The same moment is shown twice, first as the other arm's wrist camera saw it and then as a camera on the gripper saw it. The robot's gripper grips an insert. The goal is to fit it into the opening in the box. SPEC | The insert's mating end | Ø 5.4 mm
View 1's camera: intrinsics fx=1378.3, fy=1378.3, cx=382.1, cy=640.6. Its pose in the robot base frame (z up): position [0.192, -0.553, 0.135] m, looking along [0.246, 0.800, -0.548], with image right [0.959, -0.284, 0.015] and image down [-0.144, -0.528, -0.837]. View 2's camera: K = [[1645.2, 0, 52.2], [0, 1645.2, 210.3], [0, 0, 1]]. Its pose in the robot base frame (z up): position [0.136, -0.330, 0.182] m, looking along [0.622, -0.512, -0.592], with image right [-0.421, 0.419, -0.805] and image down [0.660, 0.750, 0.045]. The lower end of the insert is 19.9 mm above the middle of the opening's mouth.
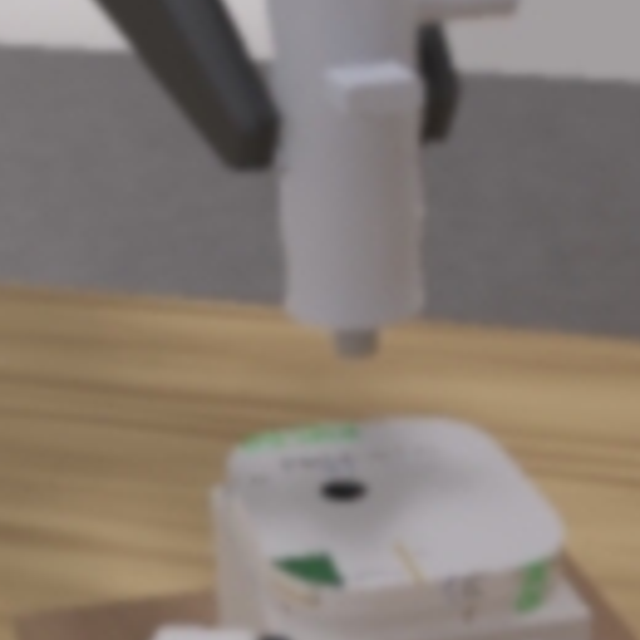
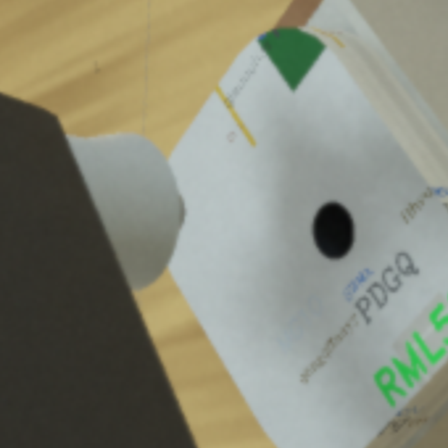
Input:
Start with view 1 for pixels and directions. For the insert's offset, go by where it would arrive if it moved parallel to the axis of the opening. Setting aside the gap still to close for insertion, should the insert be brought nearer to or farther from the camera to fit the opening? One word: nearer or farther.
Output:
farther

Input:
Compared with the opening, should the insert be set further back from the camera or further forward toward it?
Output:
Further back

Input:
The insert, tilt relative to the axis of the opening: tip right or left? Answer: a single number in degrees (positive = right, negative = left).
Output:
+3

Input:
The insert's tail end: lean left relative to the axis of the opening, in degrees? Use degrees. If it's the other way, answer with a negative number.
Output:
+3

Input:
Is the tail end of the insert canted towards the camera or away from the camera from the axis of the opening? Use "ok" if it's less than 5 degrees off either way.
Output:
ok

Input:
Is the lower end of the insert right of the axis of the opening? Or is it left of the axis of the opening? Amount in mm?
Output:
right, 1.6 mm

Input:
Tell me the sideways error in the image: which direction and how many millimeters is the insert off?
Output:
Right, 1.6 mm
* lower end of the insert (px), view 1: (356, 350)
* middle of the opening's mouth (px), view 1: (343, 490)
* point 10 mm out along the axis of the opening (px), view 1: (343, 416)
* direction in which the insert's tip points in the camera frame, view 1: [0.03, 0.83, 0.56]
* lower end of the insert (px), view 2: (167, 211)
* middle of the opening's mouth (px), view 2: (333, 230)
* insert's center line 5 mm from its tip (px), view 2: (129, 212)
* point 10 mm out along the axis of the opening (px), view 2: (263, 235)
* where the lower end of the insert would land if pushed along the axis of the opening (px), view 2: (310, 202)
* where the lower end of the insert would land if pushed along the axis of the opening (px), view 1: (356, 505)

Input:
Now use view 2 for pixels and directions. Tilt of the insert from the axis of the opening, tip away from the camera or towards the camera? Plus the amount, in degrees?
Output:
away, 2 degrees

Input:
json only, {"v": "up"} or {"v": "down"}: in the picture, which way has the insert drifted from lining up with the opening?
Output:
{"v": "up"}

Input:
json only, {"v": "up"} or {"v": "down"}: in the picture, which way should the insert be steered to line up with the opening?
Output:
{"v": "down"}
